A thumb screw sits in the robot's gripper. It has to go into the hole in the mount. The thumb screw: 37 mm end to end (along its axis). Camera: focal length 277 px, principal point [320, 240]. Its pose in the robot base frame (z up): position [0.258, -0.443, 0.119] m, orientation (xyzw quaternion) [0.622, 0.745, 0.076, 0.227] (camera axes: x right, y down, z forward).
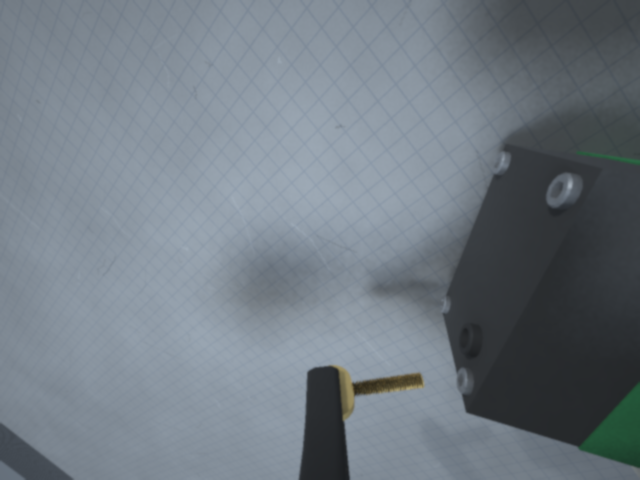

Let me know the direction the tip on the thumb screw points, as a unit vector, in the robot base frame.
[-0.24, 0.92, -0.30]
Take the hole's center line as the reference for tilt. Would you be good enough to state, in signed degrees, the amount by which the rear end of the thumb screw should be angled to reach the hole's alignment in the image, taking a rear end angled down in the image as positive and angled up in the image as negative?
-22°
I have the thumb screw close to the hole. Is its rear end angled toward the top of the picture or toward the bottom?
Bottom
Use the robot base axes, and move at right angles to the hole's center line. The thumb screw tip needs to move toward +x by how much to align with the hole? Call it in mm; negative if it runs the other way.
-23
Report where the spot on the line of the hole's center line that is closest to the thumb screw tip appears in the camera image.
[444, 332]
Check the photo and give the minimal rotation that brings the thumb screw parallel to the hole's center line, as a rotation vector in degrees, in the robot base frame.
[17, 0, -14]
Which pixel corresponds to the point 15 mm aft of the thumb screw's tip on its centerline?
[377, 386]
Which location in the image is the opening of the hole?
[464, 337]
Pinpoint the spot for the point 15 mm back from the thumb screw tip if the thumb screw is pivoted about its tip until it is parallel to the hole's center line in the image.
[377, 367]
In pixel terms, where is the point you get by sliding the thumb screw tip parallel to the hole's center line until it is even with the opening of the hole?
[438, 385]
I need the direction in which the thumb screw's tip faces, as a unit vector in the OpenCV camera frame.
[0.99, -0.13, 0.00]
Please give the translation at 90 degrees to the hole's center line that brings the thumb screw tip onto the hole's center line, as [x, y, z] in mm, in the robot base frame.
[-23.4, 0.0, 2.3]
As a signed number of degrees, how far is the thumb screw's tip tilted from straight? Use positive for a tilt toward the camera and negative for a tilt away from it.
-3°
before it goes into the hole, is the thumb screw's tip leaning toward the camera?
no
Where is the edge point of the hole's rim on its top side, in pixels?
[465, 327]
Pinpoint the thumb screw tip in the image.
[421, 380]
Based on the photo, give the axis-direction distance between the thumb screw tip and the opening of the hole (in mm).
5
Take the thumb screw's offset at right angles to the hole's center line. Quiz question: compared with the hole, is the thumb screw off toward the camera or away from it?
Away from it
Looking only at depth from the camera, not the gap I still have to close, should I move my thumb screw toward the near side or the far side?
Toward the near side.
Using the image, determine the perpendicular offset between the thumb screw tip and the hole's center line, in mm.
23
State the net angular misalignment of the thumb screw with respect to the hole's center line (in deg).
22
